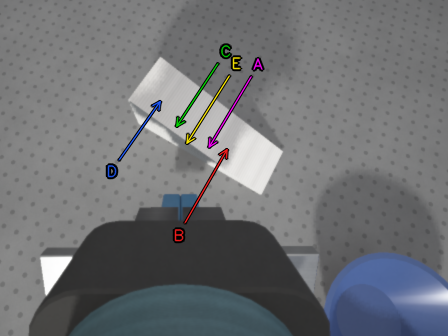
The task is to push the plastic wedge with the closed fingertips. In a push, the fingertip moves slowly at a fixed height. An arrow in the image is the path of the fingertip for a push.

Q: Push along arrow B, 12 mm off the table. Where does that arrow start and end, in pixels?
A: From (185, 222) to (226, 149)

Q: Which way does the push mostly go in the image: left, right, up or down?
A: up

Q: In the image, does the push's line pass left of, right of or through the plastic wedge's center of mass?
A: Right of it

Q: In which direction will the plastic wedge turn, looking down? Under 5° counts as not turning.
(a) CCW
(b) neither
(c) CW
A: a
